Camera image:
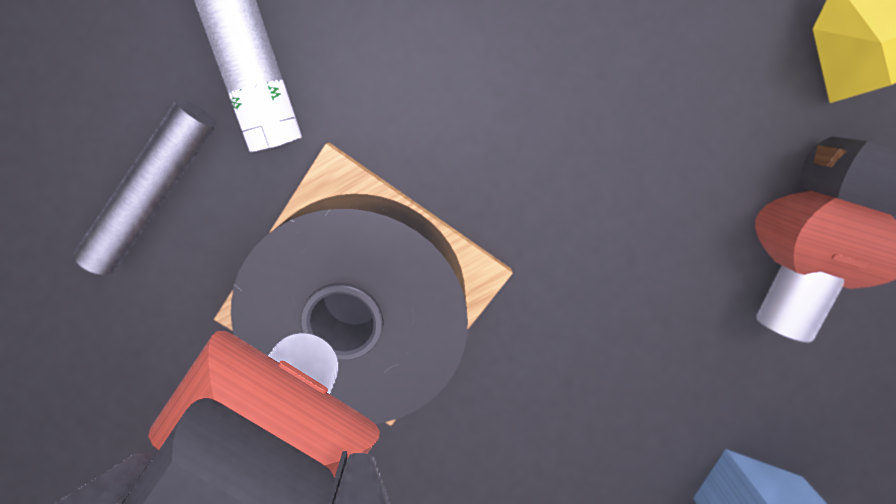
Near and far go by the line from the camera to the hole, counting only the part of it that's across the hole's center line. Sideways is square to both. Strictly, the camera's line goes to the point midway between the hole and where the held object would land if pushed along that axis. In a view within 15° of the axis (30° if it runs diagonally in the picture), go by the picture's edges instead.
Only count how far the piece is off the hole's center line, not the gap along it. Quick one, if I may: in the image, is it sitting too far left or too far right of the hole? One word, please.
left
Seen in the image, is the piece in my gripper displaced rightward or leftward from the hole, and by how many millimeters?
Leftward, 4.8 mm
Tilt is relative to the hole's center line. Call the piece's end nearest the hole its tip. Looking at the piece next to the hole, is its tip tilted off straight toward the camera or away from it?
Its tip is tilted off away from the camera.
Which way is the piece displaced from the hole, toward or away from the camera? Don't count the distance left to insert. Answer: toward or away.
away
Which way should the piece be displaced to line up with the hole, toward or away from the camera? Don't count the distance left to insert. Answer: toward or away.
toward
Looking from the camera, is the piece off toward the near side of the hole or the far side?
Far side
